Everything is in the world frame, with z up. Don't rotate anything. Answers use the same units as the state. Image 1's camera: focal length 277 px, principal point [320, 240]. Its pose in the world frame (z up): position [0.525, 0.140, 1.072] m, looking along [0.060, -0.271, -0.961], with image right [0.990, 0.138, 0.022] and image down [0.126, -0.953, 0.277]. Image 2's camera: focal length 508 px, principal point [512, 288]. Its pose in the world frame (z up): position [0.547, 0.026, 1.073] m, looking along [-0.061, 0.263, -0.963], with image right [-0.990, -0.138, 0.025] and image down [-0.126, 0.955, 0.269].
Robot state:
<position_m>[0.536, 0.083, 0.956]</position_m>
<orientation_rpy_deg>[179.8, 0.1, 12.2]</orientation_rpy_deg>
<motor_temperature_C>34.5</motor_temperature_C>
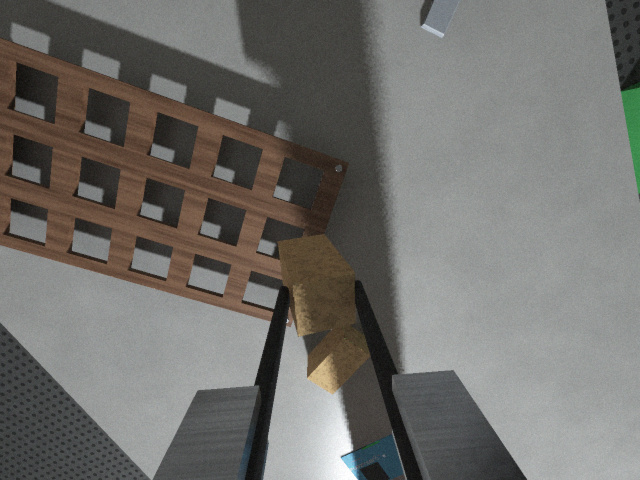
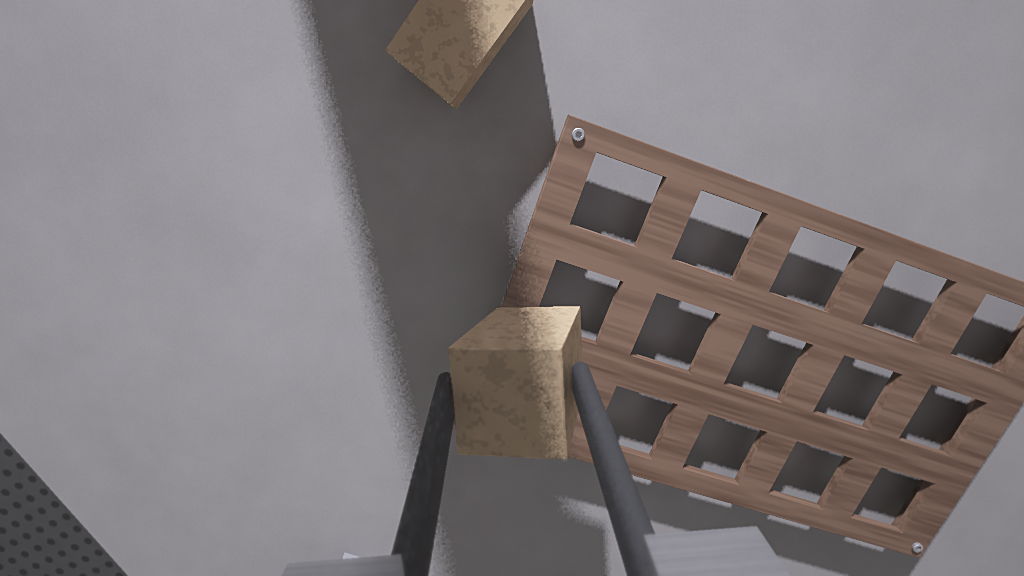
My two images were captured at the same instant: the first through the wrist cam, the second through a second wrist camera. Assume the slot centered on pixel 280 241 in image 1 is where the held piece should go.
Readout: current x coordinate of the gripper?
0.536
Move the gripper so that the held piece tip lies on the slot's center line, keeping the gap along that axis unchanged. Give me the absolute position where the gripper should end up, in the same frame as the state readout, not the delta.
[0.518, 0.079, 0.956]
